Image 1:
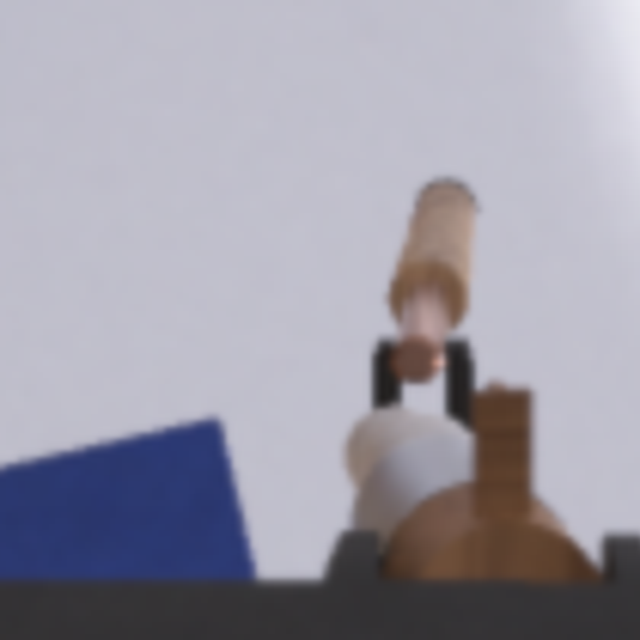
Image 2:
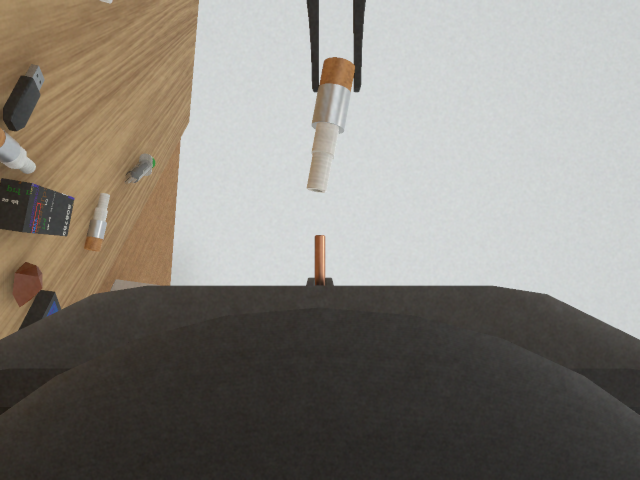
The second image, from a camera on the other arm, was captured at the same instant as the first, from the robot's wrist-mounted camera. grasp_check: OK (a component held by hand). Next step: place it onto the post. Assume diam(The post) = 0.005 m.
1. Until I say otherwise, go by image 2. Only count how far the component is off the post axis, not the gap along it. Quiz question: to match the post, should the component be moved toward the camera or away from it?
Away from it
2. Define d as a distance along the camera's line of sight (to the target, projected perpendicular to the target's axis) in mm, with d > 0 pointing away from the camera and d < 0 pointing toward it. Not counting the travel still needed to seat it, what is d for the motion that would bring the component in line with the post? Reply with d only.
5.5
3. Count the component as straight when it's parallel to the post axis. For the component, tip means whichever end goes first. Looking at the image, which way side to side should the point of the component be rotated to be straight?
Right
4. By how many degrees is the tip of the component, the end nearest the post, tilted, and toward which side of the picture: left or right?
10.2° to the left
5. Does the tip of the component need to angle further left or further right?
Further right
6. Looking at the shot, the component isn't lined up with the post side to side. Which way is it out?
Left
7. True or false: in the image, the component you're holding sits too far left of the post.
True
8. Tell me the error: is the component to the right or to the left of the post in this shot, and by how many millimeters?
To the left, 1.6 millimeters
